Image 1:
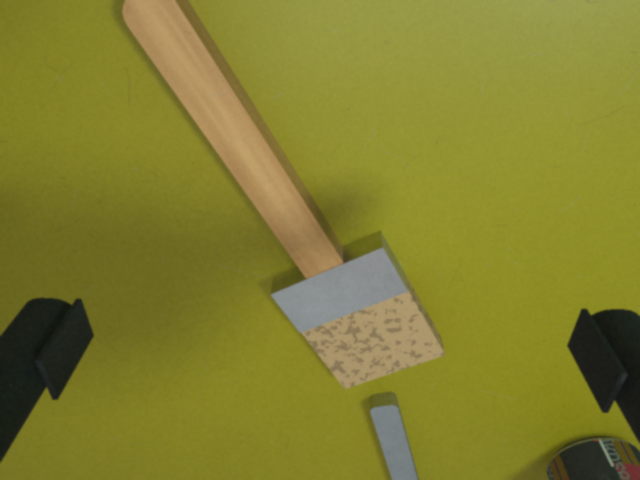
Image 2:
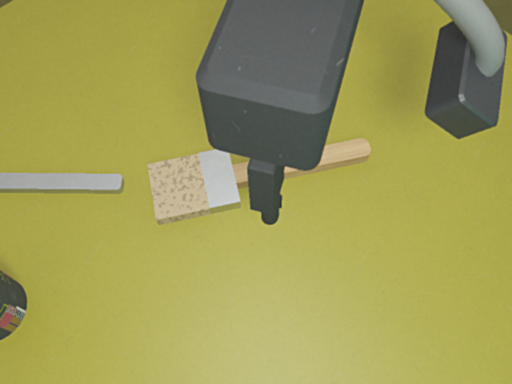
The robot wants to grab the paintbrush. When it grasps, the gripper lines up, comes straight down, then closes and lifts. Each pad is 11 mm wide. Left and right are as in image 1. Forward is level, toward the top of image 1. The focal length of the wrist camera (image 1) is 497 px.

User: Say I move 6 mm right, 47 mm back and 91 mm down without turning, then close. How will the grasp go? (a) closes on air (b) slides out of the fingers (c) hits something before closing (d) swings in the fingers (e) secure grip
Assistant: e
